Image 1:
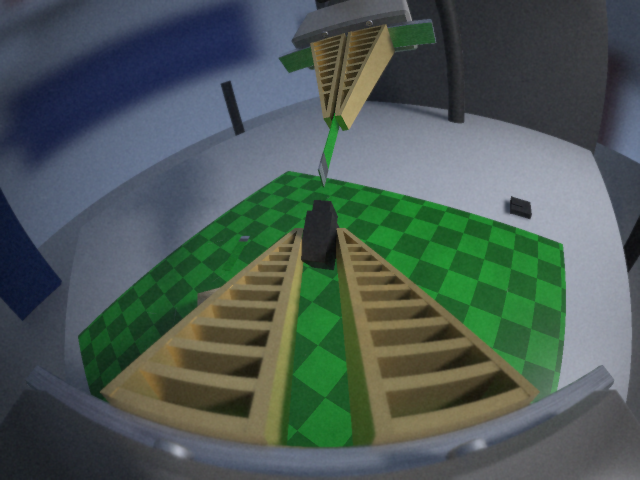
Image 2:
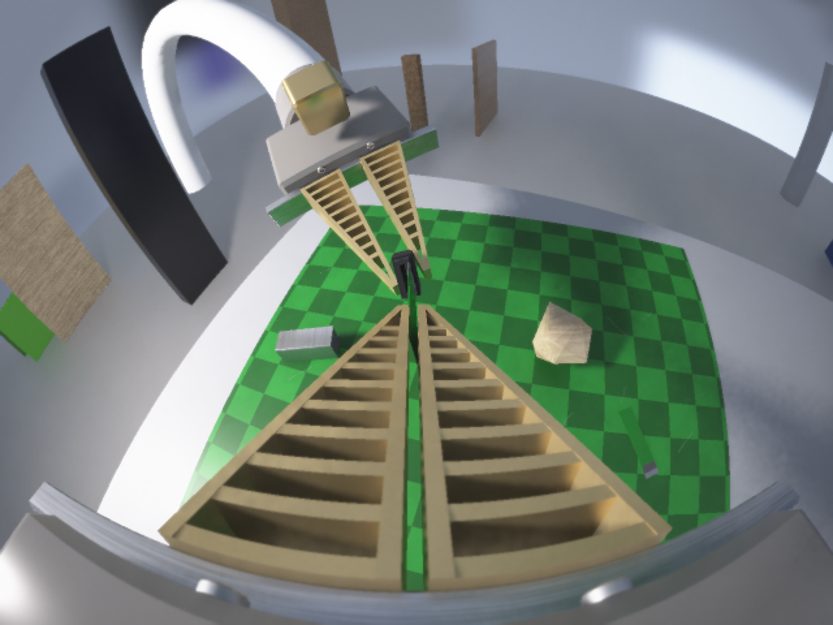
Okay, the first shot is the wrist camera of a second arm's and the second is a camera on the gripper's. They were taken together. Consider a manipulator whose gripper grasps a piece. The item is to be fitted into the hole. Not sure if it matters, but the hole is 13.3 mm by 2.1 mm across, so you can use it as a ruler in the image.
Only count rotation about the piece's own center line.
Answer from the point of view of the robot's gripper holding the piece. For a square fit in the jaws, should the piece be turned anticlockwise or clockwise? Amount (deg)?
13° clockwise

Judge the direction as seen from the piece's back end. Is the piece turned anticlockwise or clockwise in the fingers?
anticlockwise

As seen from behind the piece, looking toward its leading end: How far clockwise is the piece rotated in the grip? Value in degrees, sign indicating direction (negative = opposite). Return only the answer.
-13
